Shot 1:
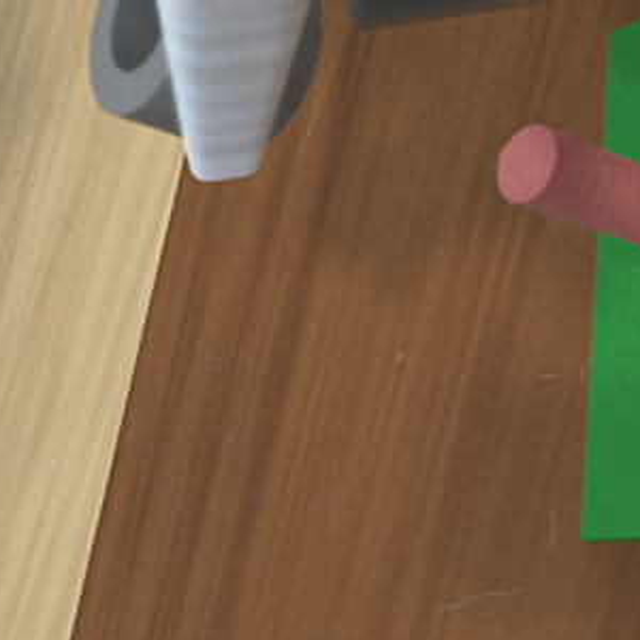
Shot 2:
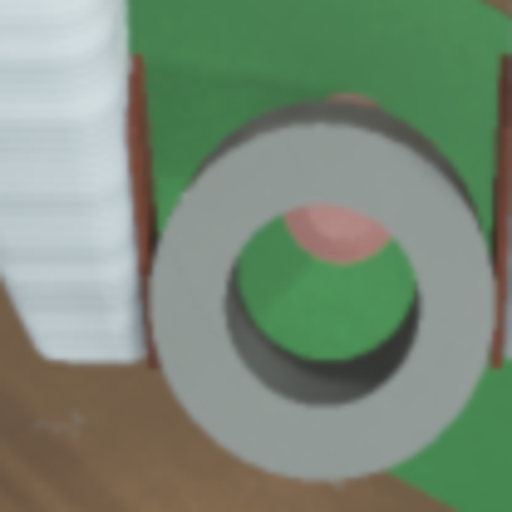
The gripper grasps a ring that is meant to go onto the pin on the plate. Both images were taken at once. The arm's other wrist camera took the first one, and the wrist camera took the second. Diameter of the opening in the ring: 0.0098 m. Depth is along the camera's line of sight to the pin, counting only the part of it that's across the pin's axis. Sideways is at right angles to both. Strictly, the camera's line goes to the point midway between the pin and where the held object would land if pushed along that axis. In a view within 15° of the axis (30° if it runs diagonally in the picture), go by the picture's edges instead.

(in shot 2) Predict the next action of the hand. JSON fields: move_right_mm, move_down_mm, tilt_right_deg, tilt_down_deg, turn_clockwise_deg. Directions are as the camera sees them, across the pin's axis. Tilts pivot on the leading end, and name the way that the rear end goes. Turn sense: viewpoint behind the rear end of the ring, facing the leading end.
{"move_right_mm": 0.4, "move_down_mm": 0.5, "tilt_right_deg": 0, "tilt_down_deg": 0, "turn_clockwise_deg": 0}
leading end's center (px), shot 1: (264, 60)
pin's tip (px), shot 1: (514, 159)
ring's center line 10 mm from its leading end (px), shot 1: (169, 25)
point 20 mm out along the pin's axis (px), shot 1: (360, 103)
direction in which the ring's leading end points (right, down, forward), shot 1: [0.82, 0.14, 0.56]
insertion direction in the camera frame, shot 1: [0.82, 0.14, 0.56]
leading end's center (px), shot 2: (327, 268)
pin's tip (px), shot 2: (342, 203)
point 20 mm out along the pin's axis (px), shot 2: (337, 247)
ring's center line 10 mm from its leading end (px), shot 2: (323, 297)
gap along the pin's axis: 31 mm
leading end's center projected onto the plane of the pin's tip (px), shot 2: (336, 195)
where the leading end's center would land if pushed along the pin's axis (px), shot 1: (516, 153)
